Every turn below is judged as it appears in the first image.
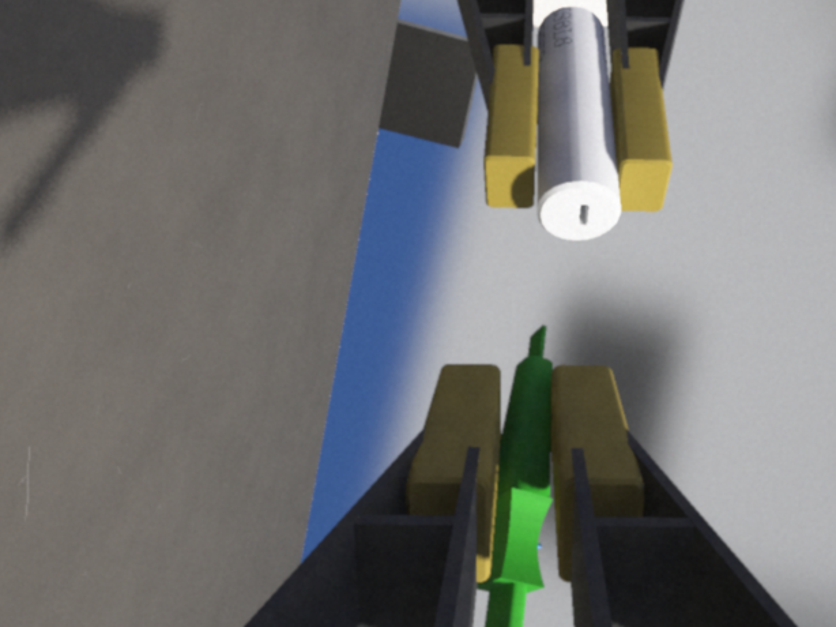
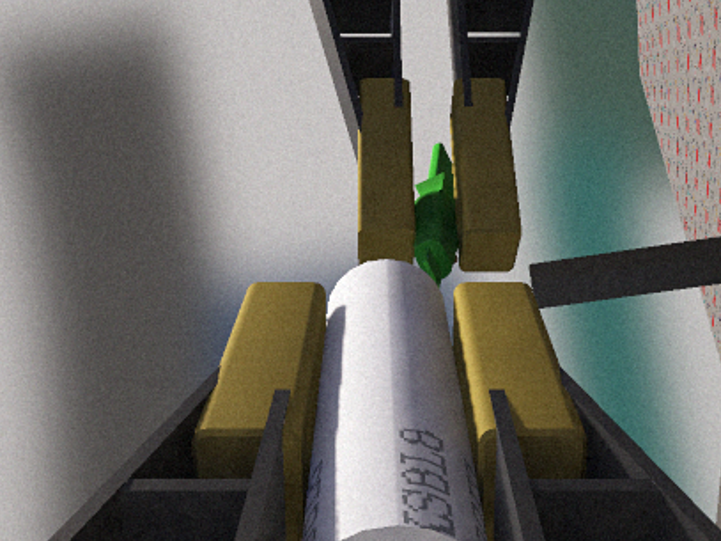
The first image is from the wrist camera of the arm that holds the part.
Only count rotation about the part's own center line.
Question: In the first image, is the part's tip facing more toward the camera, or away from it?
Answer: away
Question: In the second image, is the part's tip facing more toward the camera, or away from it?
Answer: toward
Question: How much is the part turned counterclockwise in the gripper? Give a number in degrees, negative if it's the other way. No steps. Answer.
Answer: -26
